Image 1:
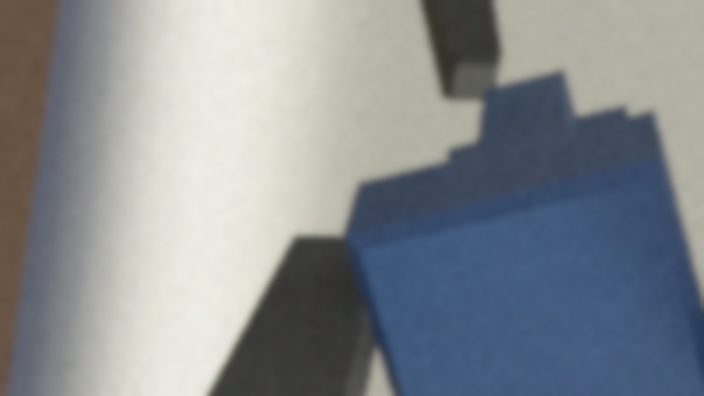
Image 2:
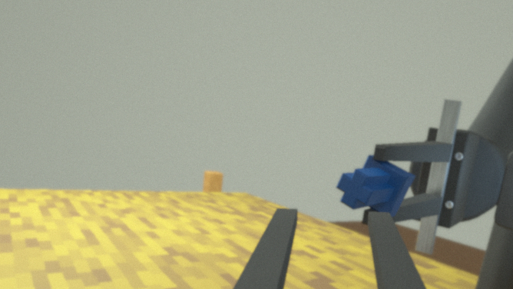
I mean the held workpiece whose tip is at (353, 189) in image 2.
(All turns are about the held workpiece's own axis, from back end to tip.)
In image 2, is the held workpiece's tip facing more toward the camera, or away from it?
toward

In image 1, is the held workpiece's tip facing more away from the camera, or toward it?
away

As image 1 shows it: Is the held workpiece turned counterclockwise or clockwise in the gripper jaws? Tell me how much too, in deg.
counterclockwise, 16.7°

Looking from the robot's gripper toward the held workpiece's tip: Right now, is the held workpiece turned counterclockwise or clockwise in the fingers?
counterclockwise

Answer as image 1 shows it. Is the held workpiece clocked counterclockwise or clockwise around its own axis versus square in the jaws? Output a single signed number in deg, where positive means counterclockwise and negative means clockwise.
16.7
